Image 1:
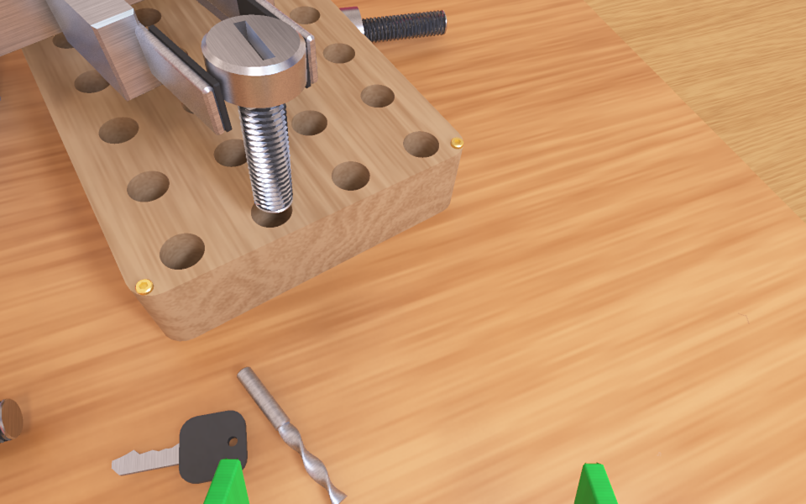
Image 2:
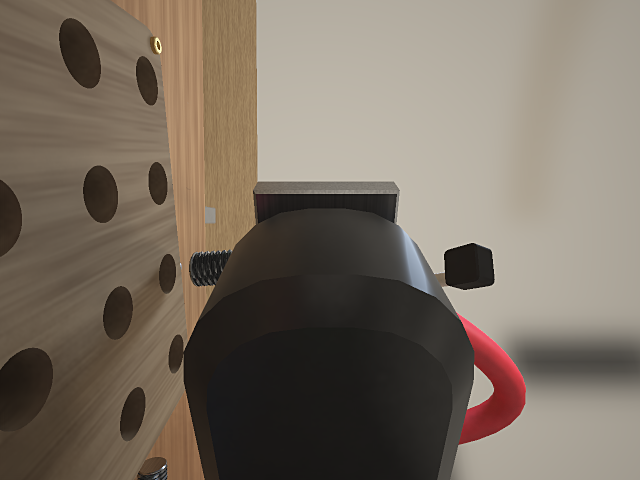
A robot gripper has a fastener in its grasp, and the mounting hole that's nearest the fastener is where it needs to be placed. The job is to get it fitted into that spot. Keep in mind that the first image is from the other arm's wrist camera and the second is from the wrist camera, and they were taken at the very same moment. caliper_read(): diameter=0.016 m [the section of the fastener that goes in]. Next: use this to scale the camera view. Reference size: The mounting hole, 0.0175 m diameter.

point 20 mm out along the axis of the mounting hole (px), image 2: (213,273)
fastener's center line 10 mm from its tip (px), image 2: (217,267)
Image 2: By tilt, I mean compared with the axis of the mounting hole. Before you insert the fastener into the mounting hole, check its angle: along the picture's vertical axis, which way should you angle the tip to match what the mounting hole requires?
Up
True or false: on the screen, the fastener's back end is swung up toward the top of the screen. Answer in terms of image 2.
True
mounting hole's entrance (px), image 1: (271,211)
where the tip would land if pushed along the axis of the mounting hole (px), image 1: (277,215)
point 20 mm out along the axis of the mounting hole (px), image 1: (264,180)
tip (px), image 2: (195,269)
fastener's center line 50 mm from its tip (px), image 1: (261,98)
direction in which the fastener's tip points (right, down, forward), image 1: [-0.12, 0.59, 0.80]
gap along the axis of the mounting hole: 11.0 mm
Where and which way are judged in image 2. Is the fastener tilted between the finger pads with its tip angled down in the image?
yes
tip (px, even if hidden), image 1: (273,199)
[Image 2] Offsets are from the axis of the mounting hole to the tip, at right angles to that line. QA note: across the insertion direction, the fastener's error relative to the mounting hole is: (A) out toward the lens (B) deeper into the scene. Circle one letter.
B
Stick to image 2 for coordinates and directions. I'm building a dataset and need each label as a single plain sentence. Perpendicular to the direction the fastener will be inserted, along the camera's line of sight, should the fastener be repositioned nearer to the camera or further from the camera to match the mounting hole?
It should be repositioned nearer to the camera.
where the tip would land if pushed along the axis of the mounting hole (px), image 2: (171,269)
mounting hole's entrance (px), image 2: (168,273)
